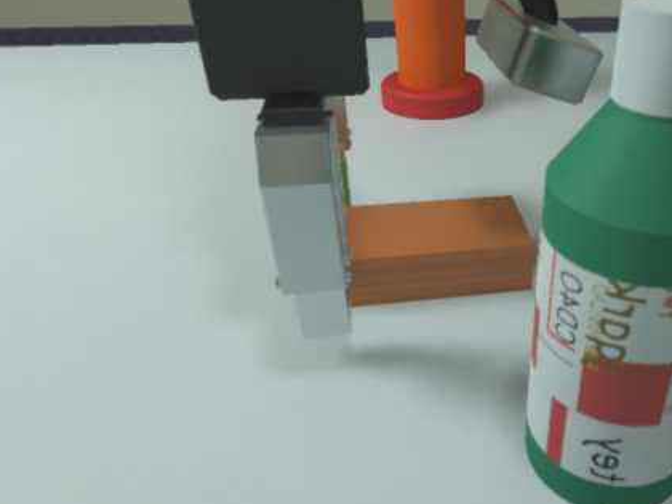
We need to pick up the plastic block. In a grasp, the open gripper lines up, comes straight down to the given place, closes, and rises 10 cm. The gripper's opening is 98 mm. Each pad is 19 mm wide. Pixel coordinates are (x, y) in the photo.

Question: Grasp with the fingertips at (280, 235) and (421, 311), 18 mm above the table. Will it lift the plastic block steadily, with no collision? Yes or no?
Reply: No
